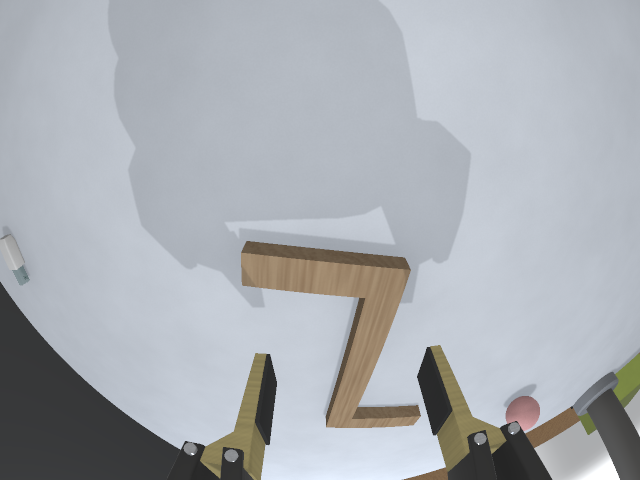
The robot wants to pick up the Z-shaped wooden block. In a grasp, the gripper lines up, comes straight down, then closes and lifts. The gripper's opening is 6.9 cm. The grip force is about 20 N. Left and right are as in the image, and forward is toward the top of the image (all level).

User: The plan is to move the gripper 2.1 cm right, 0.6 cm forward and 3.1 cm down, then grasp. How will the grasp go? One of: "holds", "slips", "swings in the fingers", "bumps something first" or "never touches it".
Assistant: holds

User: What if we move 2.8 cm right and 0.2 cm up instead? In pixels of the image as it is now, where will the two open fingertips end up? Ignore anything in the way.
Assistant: (334, 374) and (473, 359)

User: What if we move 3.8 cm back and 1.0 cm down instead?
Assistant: (283, 393) and (401, 388)

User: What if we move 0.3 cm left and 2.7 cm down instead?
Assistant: (273, 328) and (402, 323)
